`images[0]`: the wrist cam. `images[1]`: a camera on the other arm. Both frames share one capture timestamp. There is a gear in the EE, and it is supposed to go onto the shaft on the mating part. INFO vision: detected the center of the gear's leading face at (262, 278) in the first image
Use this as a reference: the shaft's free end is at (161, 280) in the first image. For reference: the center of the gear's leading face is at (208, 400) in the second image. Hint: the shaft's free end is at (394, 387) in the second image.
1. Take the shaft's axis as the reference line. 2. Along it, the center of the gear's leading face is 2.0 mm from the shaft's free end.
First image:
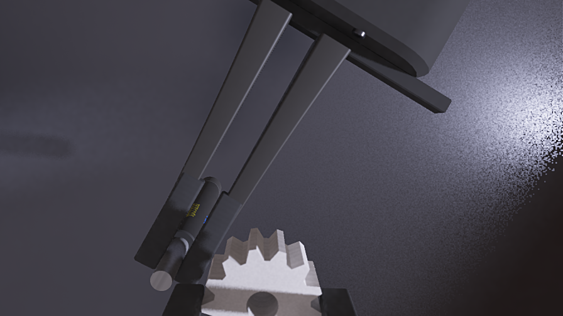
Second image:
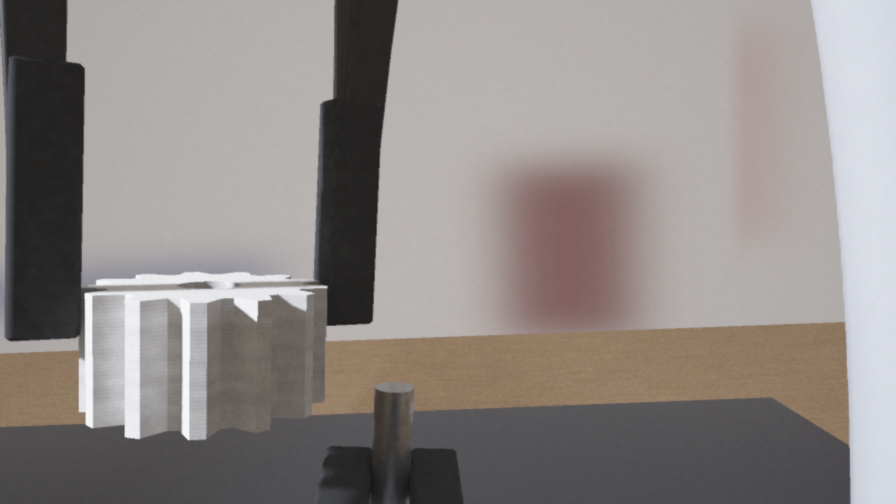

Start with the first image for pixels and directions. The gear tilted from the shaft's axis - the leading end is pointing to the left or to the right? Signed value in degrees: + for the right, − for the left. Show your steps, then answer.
Leading end at (262, 278)
10 mm back along its center line: (262, 292)
If it were straight, that would be at (261, 292)
The difference has a component of 0.5 px to the right
At about 3.18 px/mm, that's 0.5 / 3.18 = 0.2 mm
Its back end leans asin(0.2 / 10) = 1° that way, so its leading end points to the left
Answer: -1
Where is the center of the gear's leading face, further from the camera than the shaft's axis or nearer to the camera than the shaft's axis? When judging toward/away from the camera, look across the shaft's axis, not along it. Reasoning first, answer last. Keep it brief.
The first image: leading end at (262, 278), shaft at (161, 280)
The second image: leading end at (208, 400), shaft at (394, 387)
Let g be the gap along the axis, d the offset away from the first image's camera, and s the offset to the right in the first image
s ≈ 32.5 mm
In the first image it looks -14.3 mm out along the axis: 0.49 g + 0.85 d - 0.18 s = -14.3
In the second image it looks -2.9 mm out along the axis: 0.97 g + 0.25 d - 0.06 s = -2.9
Solving: g = 1.9 mm, d = -11.0 mm
Answer: nearer
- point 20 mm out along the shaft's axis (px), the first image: (144, 312)
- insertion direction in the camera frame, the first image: [-0.03, -0.19, 0.98]
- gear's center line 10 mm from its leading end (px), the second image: (209, 337)
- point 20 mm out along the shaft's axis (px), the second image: (399, 280)
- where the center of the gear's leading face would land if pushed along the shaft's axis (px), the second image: (208, 413)
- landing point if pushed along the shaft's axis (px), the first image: (262, 275)
